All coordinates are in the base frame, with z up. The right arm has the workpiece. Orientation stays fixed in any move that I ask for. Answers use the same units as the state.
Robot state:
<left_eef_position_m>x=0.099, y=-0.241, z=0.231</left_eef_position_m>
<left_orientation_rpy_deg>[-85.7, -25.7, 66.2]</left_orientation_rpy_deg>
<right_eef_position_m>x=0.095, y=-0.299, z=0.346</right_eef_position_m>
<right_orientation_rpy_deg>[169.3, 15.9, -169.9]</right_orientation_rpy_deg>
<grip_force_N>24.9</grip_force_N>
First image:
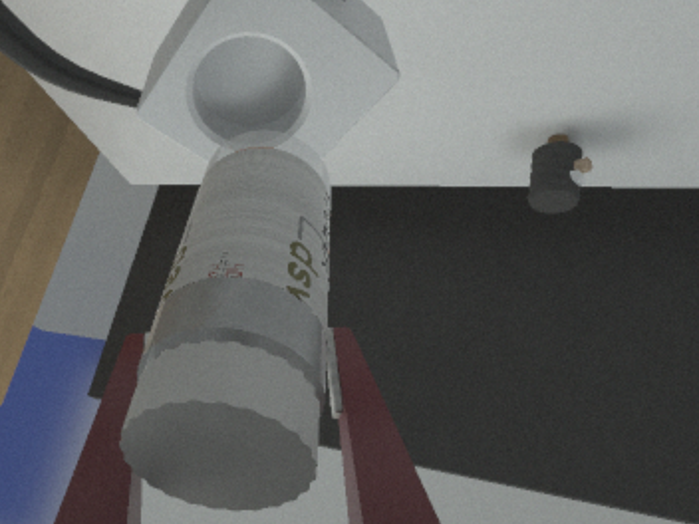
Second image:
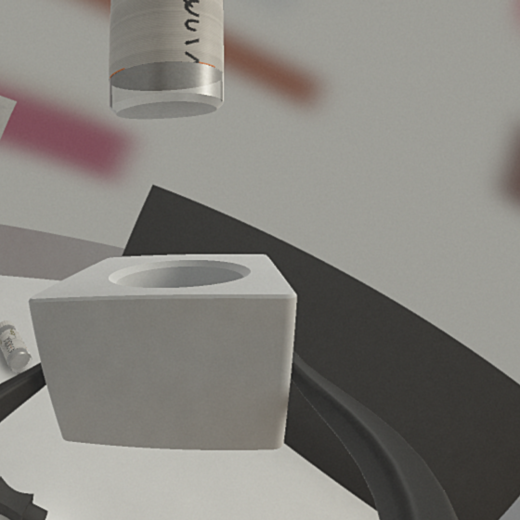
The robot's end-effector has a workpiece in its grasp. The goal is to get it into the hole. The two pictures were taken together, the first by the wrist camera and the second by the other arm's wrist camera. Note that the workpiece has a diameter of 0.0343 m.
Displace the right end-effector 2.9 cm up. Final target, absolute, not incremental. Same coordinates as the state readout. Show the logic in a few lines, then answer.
Now at x=0.095, y=-0.299, z=0.346
Move by x=0.000, y=0.000, z=0.029
x: 0.095 + 0.000 = 0.095
y: -0.299 + 0.000 = -0.299
z: 0.346 + 0.029 = 0.375
Final answer: x=0.095, y=-0.299, z=0.375
